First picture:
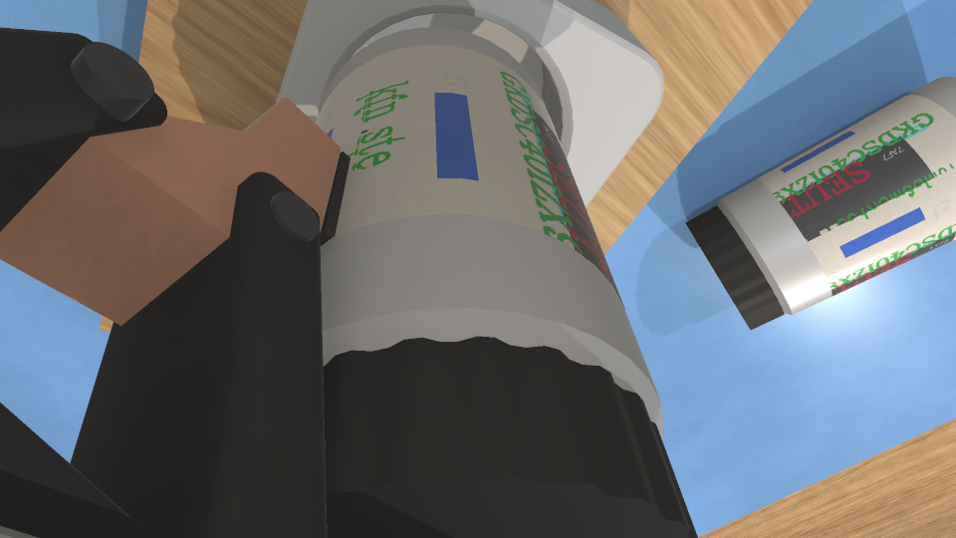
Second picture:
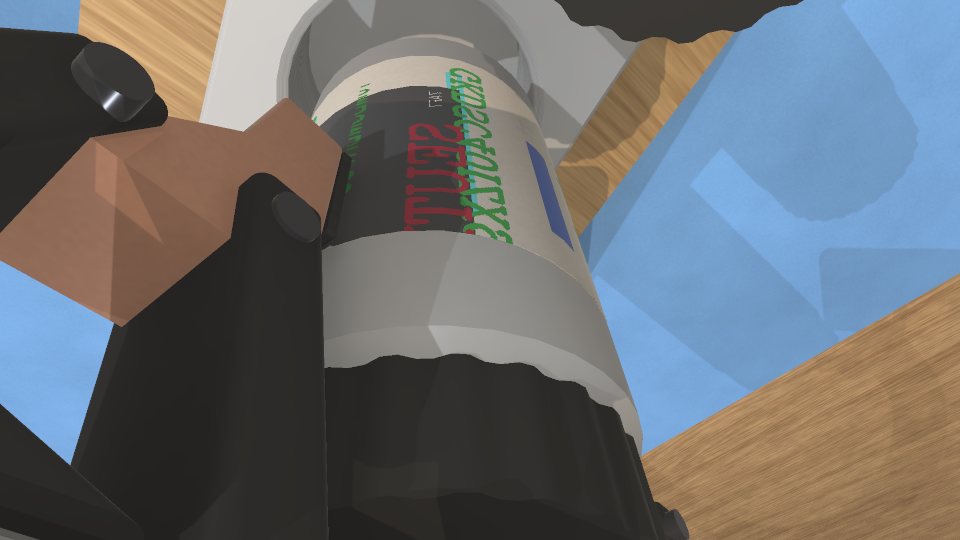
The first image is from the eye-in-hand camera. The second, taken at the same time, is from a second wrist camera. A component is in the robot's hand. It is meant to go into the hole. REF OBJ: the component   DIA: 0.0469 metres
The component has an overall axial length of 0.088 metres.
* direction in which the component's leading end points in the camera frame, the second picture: [-0.07, -0.64, 0.76]
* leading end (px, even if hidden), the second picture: (427, 149)
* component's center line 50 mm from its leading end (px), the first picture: (441, 309)
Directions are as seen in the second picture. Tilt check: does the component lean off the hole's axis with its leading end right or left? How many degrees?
0 degrees
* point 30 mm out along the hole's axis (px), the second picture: (410, 188)
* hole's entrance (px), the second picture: (413, 114)
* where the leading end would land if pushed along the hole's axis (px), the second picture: (427, 131)
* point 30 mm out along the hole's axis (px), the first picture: (452, 216)
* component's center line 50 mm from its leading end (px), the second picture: (427, 319)
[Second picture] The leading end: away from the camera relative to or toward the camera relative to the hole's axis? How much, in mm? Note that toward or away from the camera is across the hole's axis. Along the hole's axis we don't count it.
away, 3.8 mm
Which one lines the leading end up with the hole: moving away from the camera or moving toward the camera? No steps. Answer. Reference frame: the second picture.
toward
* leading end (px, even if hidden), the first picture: (435, 141)
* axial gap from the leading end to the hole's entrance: 8.4 mm
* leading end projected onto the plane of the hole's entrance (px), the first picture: (434, 123)
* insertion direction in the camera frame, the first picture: [-0.07, -0.64, 0.76]
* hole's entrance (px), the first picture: (447, 139)
